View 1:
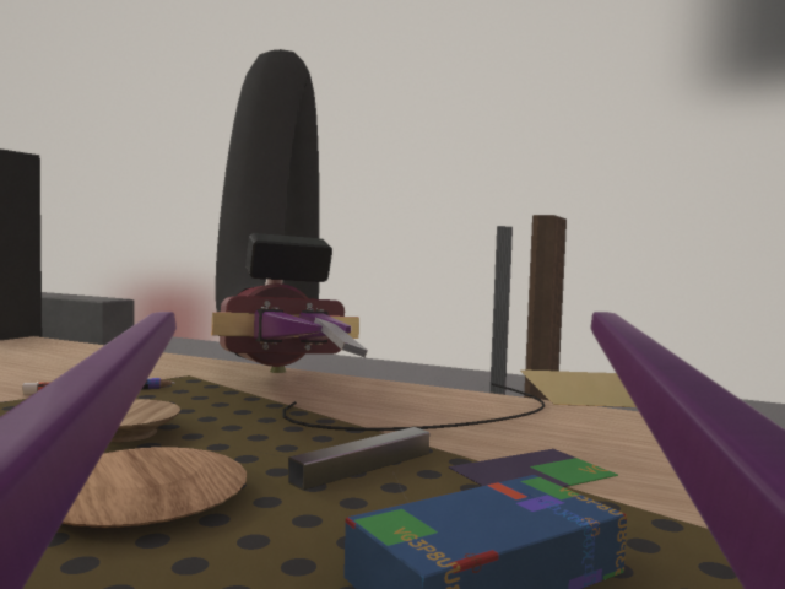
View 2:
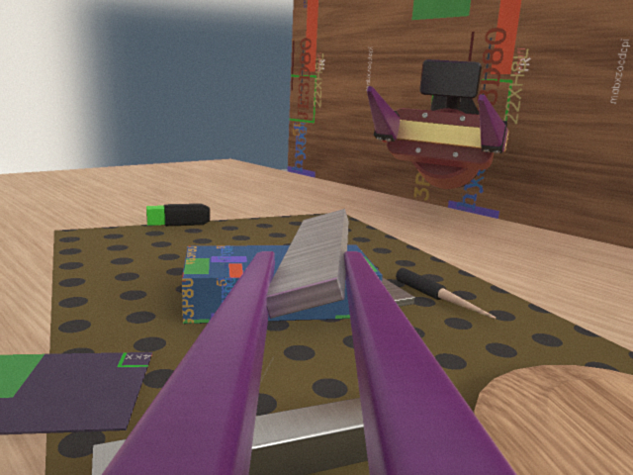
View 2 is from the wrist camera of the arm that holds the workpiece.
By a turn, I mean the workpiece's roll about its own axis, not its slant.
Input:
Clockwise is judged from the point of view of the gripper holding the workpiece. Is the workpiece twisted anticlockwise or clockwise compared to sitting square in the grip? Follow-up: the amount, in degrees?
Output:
Anticlockwise, 16.7 degrees

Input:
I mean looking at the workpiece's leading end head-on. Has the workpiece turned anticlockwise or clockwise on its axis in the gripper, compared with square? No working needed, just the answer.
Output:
Clockwise
